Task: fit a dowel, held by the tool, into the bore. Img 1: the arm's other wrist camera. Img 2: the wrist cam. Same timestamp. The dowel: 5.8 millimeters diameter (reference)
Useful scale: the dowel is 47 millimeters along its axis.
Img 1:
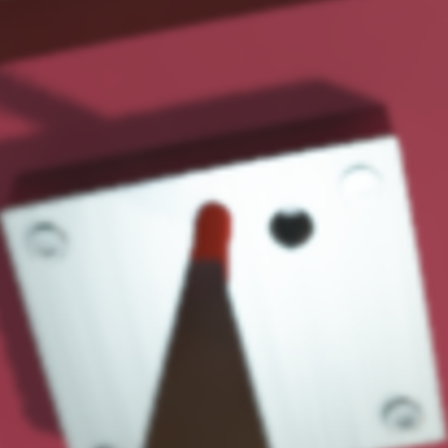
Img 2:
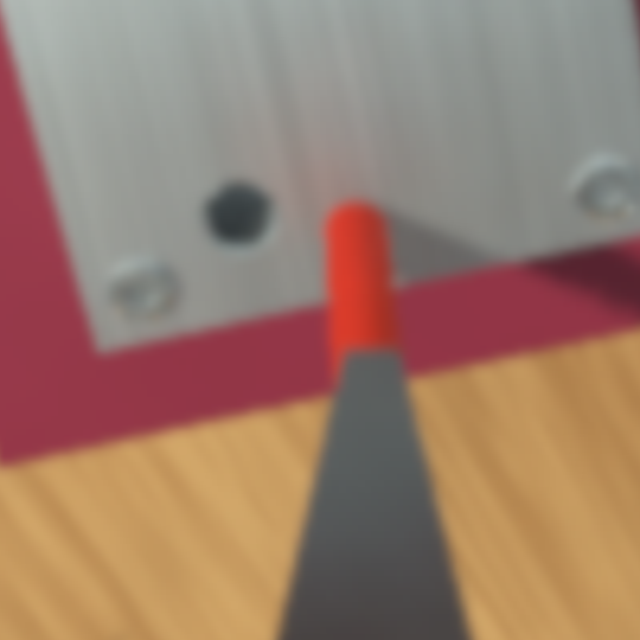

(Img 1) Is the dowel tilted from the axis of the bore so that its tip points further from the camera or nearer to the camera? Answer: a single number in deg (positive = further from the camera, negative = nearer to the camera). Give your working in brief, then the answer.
If it were straight, the dowel would be seen about 23° from end-on
It's seen about 18° from end-on
Its rear end leans 23 - 18 = 5° nearer to the camera, so its tip points further from the camera
Final answer: 5

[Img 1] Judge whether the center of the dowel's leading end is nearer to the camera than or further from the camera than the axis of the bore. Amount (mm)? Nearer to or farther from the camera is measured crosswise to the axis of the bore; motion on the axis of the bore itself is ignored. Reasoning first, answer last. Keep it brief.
Img 1: tip at [213, 218], bore at [291, 227]
Img 2: tip at [356, 229], bore at [239, 217]
Let g be the gap along the axis, d the offset away from img 1's camera, and s the offset to the right in img 1
s ≈ -10.7 mm
In img 1 it looks -1.5 mm out along the axis: 0.39 g + 0.92 d + 0.06 s = -1.5
In img 2 it looks 0.9 mm out along the axis: 0.35 g - 0.94 d + 0.03 s = 0.9
Solving: g = 0.5 mm, d = -1.1 mm
Final answer: Nearer, 1.1 mm

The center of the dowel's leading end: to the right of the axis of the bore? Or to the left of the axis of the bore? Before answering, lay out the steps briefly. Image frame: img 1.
Tip at [213, 218], bore at [291, 227]
Gap along the axis ≈ 0.4 mm
Pushed straight in, it lands at [213, 217]
Its miss has a component of 77.8 px to the left
Scale that way ≈ 7.3 px/mm
Offset = 77.8 / 7.3 = 10.7 mm
Final answer: Left

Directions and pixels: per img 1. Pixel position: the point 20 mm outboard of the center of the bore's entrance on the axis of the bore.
[293, 289]

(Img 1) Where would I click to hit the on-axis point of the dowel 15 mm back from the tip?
[210, 255]

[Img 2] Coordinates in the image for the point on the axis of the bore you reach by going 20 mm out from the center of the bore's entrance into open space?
[238, 301]

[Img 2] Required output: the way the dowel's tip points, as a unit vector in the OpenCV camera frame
[-0.04, -0.50, 0.86]

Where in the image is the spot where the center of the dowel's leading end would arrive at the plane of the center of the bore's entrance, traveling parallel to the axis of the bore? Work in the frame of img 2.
[355, 228]
